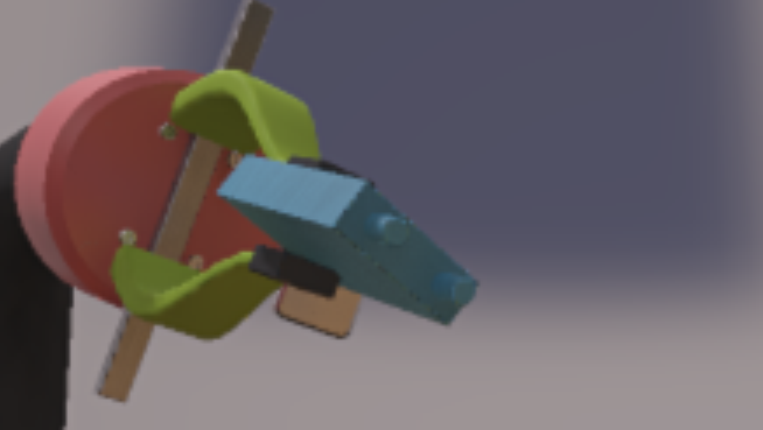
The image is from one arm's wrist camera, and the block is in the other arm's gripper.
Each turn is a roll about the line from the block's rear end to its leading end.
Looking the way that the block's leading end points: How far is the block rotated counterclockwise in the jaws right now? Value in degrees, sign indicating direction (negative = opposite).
17
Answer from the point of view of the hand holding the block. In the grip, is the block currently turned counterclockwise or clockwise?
counterclockwise
